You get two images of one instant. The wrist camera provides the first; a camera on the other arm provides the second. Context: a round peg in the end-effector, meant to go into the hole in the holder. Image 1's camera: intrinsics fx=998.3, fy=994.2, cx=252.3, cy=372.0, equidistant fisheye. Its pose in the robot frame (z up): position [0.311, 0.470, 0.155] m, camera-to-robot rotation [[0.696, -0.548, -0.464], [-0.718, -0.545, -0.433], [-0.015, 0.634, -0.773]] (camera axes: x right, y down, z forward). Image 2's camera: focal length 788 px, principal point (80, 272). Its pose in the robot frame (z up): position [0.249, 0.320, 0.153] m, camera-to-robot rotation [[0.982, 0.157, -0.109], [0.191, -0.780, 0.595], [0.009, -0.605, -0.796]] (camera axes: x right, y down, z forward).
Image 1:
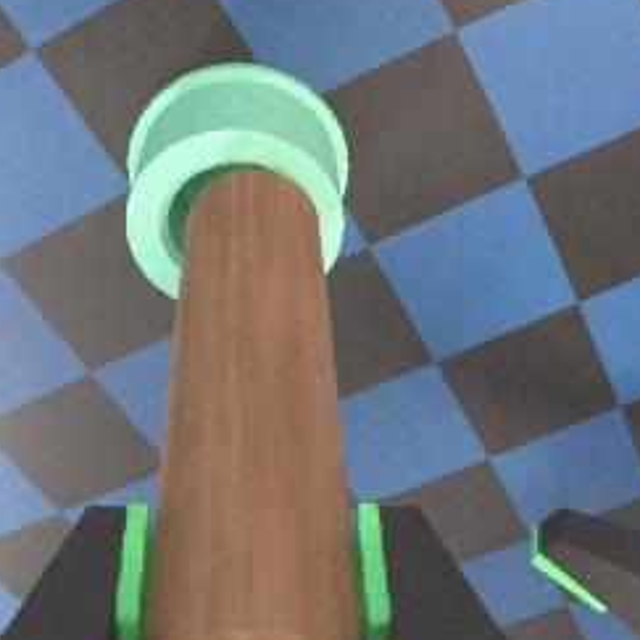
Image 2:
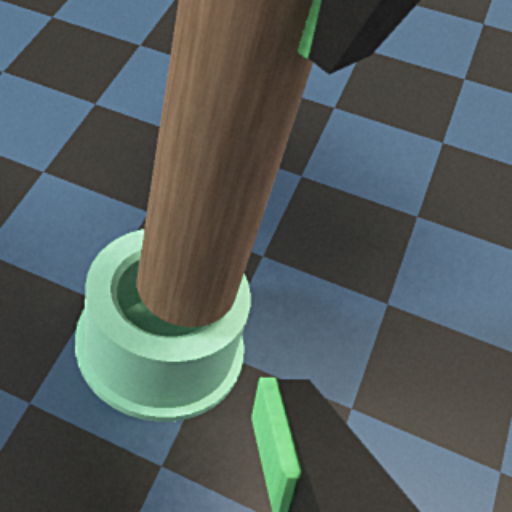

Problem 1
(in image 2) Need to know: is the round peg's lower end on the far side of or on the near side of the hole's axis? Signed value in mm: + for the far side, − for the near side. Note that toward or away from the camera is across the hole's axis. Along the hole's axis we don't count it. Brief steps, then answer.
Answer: Image 2: tip at (185, 288), hole at (167, 290)
Image 1: tip at (252, 223), hole at (234, 227)
Let g be the gap along the axis, d the offset away from image 2's camera, and s the offset to the right in image 2
s ≈ 3.5 mm
In image 2 it looks 0.9 mm out along the axis: 0.59 g + 0.8 d - 0.01 s = 0.9
In image 1 it looks -0.7 mm out along the axis: 0.52 g - 0.57 d - 0.64 s = -0.7
Solving: g = 2.3 mm, d = -0.6 mm
Final answer: -0.6
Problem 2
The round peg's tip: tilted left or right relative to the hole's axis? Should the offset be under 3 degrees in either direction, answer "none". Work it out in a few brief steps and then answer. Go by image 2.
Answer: Tip at (185, 288)
50 mm back along its center line: (231, 95)
If it were straight, that would be at (223, 95)
The difference has a component of 7.8 px right
At about 6.65 px/mm, that's 7.8 / 6.65 = 1.2 mm
Its rear end leans asin(1.2 / 50) = 1° that way, so its tip points left
Final answer: none
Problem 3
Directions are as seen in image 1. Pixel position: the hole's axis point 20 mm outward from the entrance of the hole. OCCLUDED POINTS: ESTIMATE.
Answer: (230, 301)
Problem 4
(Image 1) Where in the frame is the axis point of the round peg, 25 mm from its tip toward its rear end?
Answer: (252, 318)
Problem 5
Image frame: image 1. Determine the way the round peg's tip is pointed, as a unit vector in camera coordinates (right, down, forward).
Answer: [0.00, -0.62, 0.78]
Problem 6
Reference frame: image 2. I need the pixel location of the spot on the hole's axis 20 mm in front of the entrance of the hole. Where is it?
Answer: (178, 227)
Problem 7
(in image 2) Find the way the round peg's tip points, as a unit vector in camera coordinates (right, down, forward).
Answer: [-0.03, 0.60, 0.80]
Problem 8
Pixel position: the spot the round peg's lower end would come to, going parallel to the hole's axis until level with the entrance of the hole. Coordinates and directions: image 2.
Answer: (184, 295)
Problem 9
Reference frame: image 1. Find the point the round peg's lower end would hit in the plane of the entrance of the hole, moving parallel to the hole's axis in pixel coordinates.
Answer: (253, 216)
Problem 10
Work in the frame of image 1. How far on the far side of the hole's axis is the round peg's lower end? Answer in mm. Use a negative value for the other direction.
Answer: -2.2
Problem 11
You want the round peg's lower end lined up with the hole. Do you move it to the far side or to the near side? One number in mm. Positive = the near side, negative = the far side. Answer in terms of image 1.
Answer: -2.2
